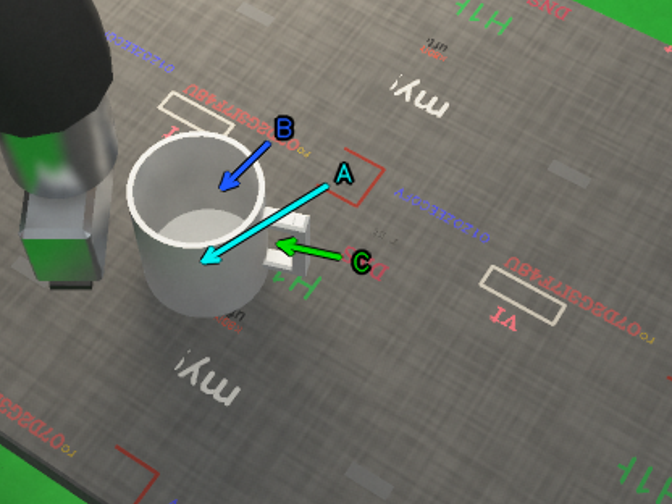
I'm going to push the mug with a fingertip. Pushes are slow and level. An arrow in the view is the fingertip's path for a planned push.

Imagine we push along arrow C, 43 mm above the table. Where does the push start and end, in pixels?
From [339, 257] to [279, 244]

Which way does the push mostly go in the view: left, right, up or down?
left

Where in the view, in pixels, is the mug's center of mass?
[211, 234]

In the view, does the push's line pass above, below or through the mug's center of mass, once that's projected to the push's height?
Through it

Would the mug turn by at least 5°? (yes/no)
no
